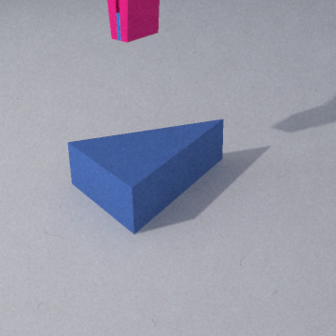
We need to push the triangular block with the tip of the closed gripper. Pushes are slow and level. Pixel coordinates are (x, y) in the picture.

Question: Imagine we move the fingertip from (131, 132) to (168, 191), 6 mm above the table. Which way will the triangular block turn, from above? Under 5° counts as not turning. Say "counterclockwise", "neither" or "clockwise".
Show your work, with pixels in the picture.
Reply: In the picture, it goes mostly down.
The center of mass is at (144, 168). Projected to the push's height, it's at (144, 179).
The push's line passes right of the center of mass.
Pushing down, right of the center of mass, turns it clockwise.
Answer: clockwise
